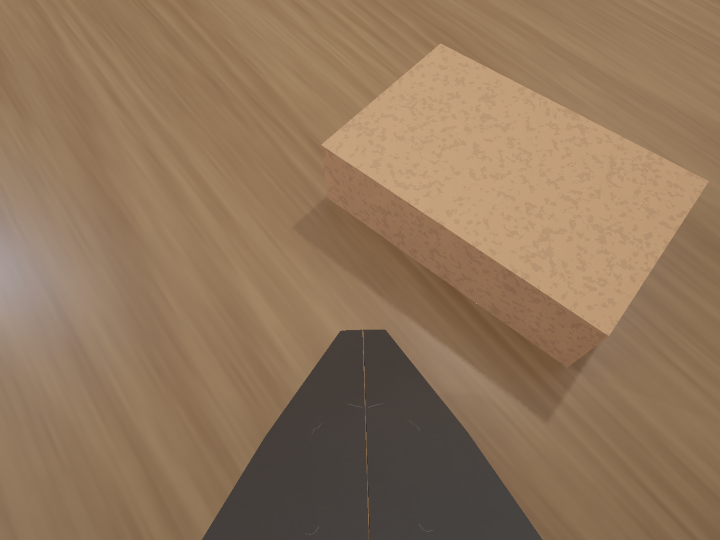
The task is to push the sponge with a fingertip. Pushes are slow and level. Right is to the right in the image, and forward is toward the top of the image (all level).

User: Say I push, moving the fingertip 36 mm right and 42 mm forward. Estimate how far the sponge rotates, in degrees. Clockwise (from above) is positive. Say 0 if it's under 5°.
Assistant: 0
